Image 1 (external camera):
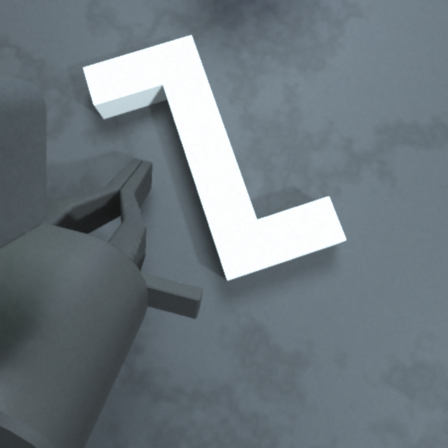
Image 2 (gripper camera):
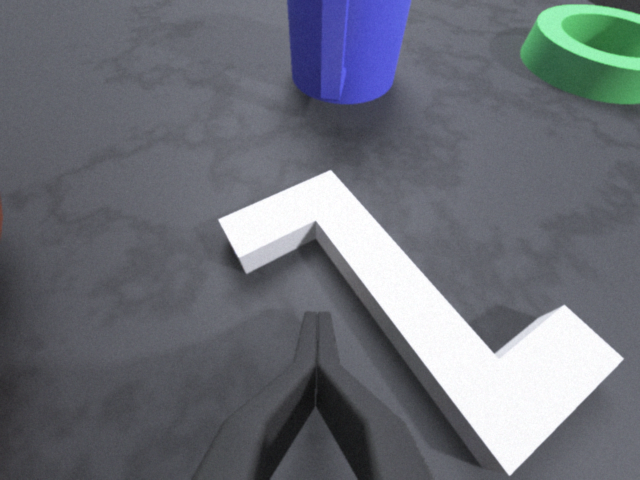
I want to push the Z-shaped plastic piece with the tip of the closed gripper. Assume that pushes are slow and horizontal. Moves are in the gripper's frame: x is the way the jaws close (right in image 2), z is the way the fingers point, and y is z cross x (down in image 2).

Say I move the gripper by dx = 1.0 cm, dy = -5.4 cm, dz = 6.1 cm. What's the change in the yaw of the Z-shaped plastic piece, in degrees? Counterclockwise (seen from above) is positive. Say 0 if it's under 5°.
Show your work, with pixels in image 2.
The push goes from (317, 330) to (338, 182).
In image 2, it goes mostly up.
The center of mass is at (390, 288).
The push's line passes left of the center of mass.
Pushing up, left of the center of mass, turns it clockwise.
Answer: -22

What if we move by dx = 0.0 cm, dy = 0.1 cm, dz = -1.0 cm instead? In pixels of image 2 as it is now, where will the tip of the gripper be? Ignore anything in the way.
(316, 347)

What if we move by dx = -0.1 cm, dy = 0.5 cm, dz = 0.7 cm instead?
(315, 330)
